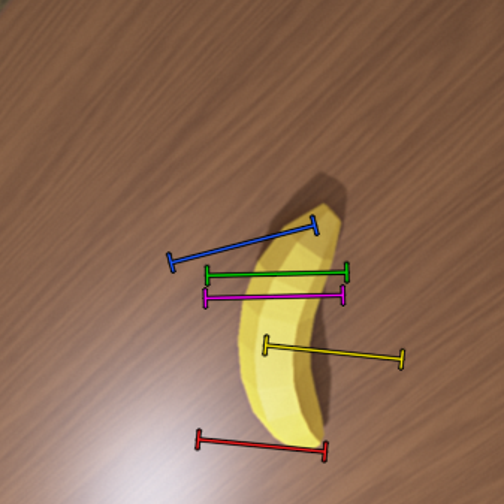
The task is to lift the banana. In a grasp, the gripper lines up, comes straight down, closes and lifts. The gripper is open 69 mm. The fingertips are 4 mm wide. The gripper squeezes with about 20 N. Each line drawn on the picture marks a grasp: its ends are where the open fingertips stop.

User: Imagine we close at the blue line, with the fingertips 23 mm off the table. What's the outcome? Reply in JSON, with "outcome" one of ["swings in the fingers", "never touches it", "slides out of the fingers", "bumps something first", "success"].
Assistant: {"outcome": "never touches it"}
